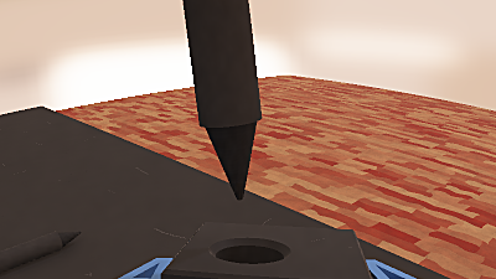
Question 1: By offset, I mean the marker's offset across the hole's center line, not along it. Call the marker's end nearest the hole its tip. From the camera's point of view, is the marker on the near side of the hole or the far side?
The far side.

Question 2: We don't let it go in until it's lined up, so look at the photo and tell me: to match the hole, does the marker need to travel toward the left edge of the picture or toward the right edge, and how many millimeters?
Toward the right edge, 2.6 mm

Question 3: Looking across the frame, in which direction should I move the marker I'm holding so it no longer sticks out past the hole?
To the right.

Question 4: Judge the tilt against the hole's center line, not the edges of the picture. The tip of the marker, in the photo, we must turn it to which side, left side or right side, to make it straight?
left

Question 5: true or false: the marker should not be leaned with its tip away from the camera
true

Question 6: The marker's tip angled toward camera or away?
away

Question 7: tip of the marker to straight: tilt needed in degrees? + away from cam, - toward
-8°
